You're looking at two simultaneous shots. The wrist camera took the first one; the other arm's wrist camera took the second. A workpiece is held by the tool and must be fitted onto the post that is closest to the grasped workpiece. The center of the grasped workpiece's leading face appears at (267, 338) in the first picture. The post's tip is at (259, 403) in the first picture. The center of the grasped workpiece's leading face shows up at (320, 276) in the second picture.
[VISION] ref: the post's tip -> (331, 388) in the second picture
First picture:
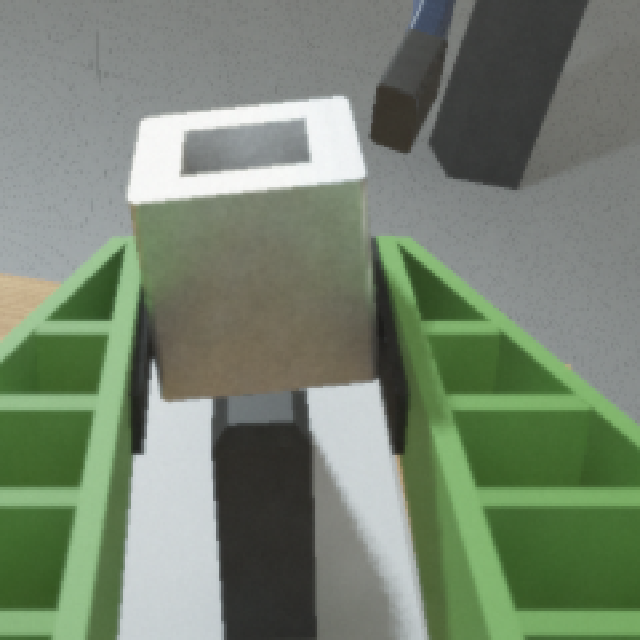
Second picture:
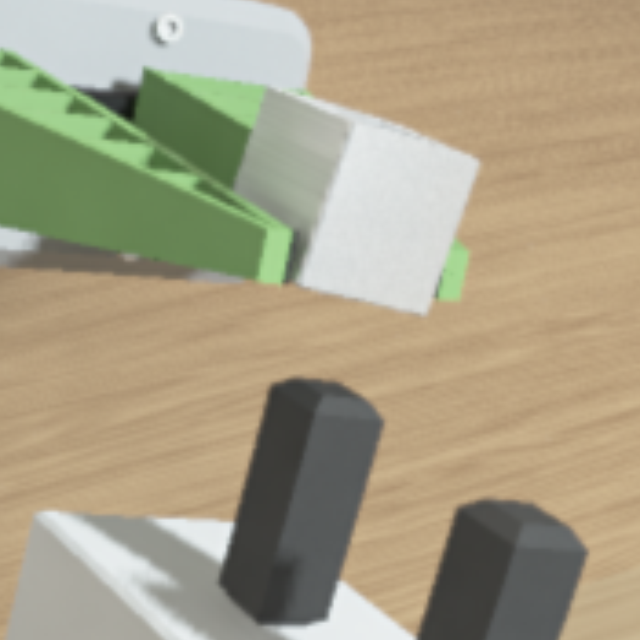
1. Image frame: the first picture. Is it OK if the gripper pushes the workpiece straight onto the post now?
Not yet. Tilt the workpiece's back end 4° right, pivoting on its leading end. Shift the workpiece 0.10 cm left and 0.63 cm to the far side. Then push it straight on.
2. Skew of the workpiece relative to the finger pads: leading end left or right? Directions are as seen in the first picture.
right
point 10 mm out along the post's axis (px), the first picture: (256, 318)
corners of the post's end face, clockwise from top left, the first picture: (227, 387), (290, 384), (293, 421), (227, 424)
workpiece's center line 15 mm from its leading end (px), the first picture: (250, 190)
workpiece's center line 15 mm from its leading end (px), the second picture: (361, 156)
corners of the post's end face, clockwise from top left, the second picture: (293, 376), (338, 381), (368, 400), (323, 395)
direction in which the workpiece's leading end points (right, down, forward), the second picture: [-0.28, 0.88, 0.39]
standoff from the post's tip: 1.16 cm
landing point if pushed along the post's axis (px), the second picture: (296, 370)
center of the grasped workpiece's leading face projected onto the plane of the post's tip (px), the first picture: (271, 440)
